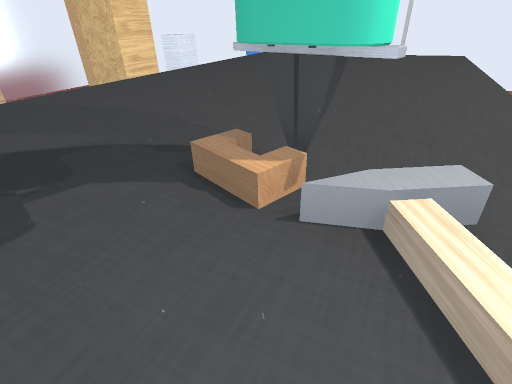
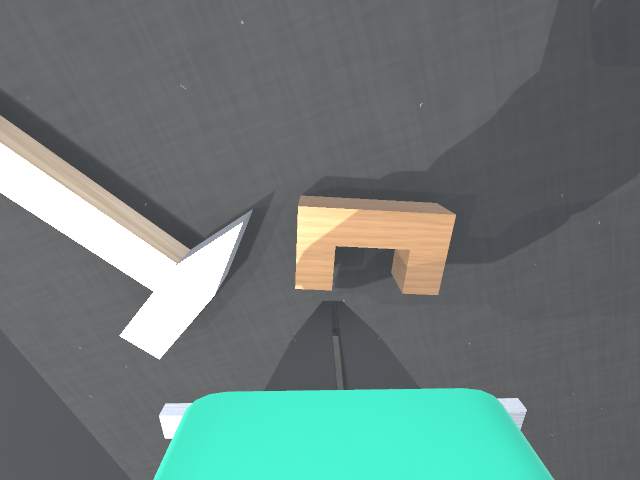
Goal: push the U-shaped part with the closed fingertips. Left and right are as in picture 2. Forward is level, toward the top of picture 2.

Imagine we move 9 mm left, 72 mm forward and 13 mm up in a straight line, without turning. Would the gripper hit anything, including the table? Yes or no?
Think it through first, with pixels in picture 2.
Path of the gripper's tip: (332, 304) to (318, 191)
Height above the table: 14 mm to 27 mm
After 15 mm, a finger hits the U-shaped part at (328, 289).
Answer: Yes
